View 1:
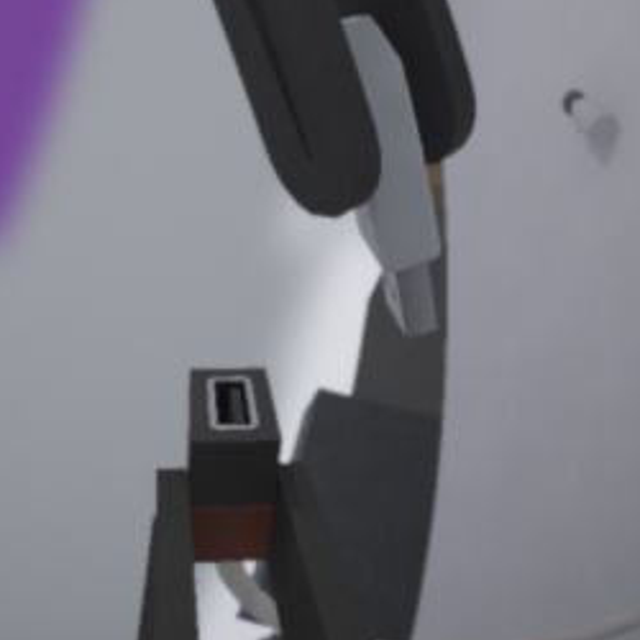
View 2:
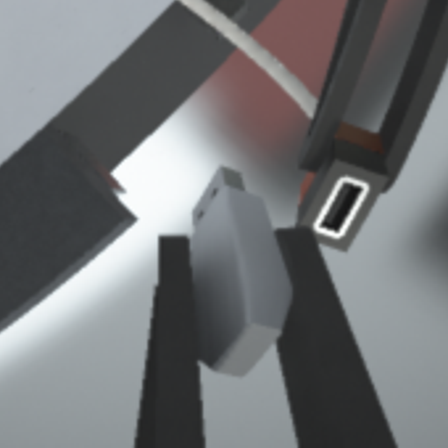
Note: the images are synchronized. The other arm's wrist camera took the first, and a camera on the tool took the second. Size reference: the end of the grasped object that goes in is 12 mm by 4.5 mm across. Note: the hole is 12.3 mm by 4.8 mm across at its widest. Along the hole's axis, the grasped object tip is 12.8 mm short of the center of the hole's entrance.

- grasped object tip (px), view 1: (410, 314)
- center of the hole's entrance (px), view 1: (231, 401)
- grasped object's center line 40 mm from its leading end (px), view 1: (352, 51)
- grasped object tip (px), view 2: (215, 192)
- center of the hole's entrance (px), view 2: (341, 207)
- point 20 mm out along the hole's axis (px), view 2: (341, 255)
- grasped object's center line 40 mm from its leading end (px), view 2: (242, 332)
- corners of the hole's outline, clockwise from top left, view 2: (343, 180), (364, 187), (338, 234), (318, 226)
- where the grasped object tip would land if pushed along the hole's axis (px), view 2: (226, 167)
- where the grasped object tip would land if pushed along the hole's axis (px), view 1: (398, 387)
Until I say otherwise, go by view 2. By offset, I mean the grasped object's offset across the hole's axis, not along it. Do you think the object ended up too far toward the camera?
Yes
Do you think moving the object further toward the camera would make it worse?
Yes
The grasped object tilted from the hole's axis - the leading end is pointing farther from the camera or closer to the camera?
closer
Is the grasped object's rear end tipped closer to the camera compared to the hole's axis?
no
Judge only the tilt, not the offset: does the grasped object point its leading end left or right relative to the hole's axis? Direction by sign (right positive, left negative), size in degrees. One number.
-16
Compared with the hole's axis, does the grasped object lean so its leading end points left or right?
left
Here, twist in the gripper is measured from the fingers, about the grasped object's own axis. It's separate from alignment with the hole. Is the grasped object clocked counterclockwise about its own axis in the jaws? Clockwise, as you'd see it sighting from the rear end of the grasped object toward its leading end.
no
